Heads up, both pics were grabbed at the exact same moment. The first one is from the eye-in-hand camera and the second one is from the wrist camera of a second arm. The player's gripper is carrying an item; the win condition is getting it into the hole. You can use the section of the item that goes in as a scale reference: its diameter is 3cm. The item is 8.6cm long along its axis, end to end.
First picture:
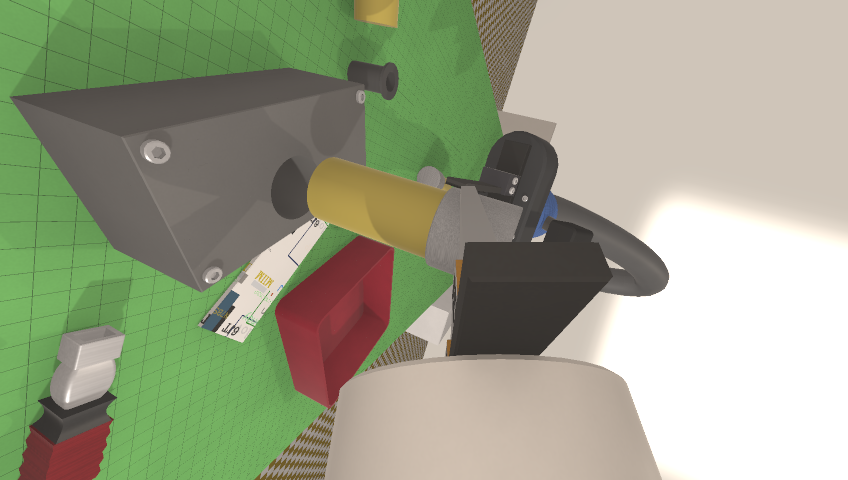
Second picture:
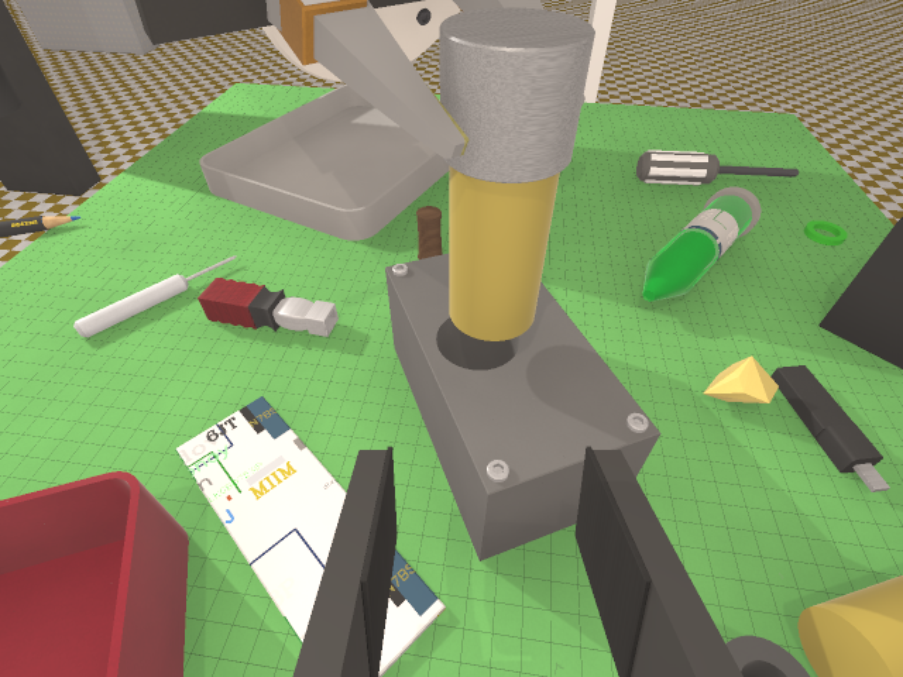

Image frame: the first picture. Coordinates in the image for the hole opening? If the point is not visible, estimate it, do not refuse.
[298, 188]

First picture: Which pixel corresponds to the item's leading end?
[329, 189]

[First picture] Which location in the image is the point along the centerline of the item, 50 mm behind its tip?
[426, 221]

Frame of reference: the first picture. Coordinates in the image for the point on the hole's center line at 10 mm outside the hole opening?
[314, 194]

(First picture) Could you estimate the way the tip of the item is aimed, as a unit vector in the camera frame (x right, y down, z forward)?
[-0.91, -0.32, 0.25]

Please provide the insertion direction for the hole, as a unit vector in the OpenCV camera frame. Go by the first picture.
[-0.91, -0.32, 0.25]

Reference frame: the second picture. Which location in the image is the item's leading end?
[491, 310]

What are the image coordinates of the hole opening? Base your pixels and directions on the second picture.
[477, 338]

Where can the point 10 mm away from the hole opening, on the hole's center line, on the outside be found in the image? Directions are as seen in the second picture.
[479, 319]

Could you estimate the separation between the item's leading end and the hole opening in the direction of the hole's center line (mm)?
16 mm

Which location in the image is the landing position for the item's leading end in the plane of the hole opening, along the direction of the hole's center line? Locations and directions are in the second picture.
[489, 342]

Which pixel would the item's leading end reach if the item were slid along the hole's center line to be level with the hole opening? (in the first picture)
[301, 179]

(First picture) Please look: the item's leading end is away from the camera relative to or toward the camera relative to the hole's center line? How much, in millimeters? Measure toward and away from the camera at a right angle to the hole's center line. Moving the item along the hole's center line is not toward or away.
away, 1 mm

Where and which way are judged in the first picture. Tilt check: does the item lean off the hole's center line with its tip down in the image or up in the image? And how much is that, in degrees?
0 degrees

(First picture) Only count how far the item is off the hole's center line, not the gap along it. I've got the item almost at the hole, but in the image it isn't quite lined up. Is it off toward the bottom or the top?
top

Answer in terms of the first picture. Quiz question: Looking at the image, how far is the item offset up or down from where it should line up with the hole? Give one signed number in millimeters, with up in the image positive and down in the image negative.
+4 mm
